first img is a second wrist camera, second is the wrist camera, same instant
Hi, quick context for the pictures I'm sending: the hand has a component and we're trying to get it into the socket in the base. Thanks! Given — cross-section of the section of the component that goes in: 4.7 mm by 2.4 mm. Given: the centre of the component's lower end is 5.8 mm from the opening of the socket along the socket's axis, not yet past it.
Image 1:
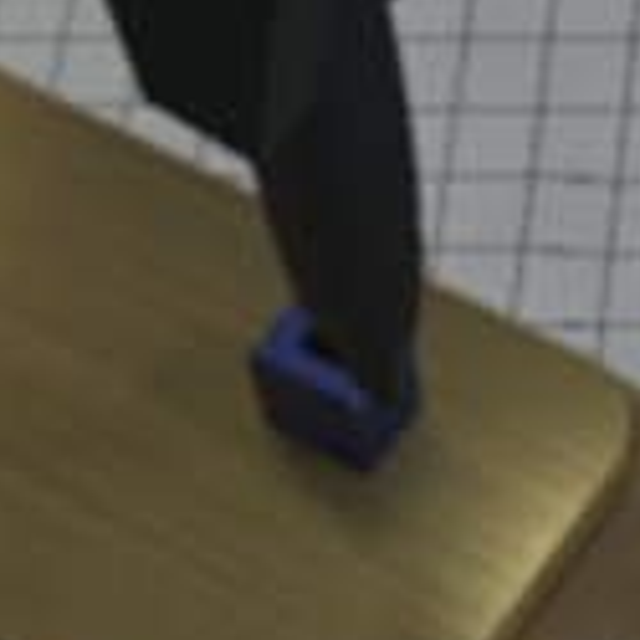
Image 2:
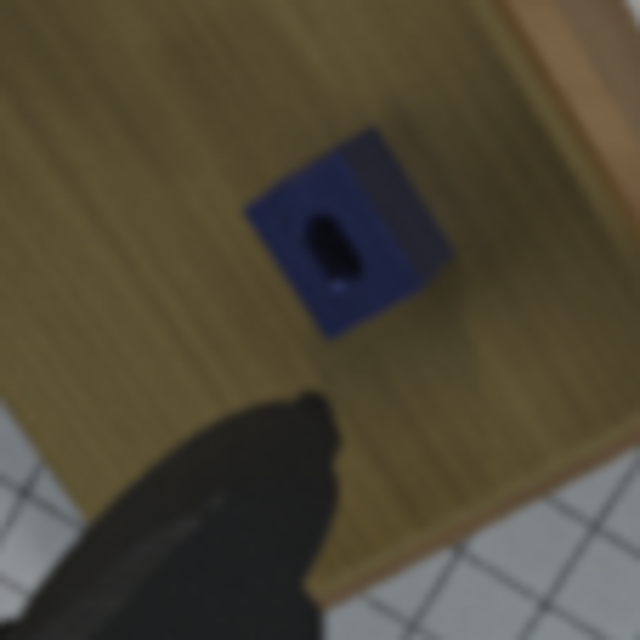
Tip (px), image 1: [375, 387]
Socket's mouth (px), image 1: [328, 344]
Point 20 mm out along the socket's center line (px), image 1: [287, 155]
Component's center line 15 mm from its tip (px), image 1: [348, 246]
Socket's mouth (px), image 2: [331, 250]
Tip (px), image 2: [320, 421]
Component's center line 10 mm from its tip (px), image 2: [272, 476]
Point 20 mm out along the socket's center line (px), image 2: [231, 344]
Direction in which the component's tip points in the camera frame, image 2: [0.10, -0.38, 0.92]
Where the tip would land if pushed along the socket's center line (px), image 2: [346, 391]
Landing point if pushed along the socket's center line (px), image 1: [384, 435]
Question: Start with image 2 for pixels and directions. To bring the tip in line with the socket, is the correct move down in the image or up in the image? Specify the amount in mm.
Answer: 9.4 mm up
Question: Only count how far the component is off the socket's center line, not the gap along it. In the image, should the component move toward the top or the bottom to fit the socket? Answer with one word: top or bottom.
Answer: top
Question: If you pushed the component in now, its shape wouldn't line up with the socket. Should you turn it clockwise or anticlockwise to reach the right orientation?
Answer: Turn it anticlockwise.
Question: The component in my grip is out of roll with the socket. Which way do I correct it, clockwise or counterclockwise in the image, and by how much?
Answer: Counterclockwise, by 16°.
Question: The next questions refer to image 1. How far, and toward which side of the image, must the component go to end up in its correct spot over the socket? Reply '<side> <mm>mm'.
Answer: left 2.7mm
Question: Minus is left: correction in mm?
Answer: -2.7 mm
